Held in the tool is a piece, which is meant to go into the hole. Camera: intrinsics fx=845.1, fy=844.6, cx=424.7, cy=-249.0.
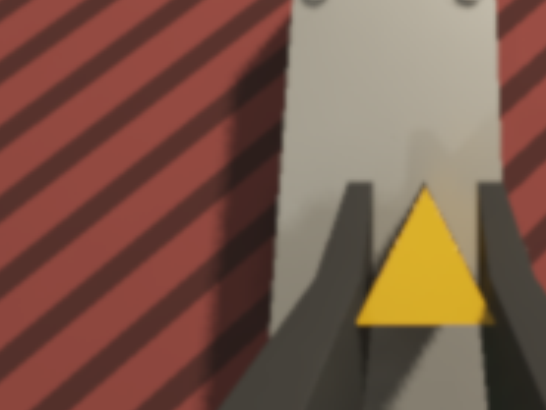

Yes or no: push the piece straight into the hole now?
Yes. It's lined up and straight, so push it straight in.
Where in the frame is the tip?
(424, 245)
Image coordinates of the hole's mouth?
(423, 246)
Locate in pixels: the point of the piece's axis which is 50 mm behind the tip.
(425, 268)
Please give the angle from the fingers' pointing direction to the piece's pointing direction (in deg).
27°
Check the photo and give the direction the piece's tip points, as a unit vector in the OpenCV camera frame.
[0.00, 0.45, 0.89]
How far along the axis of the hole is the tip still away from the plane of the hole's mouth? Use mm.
Can't tell exactly when looking along the axis: roughly 0 to 11 mm. A look from the side would settle it.
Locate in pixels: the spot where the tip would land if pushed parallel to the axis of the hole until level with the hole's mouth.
(424, 244)
